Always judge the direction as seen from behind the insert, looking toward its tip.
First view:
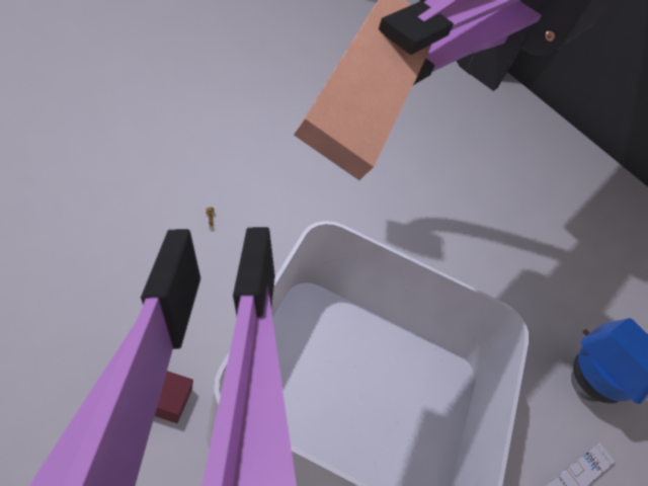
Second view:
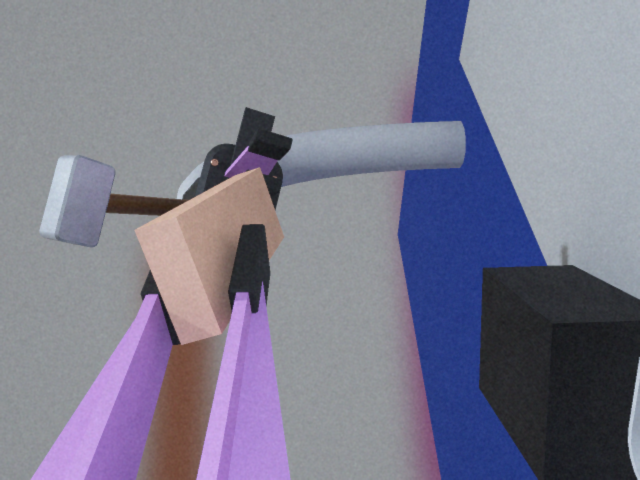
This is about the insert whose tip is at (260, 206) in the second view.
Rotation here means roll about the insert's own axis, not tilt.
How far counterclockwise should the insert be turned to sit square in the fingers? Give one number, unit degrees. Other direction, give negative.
-16

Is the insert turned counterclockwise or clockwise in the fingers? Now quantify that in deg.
Counterclockwise, 16°
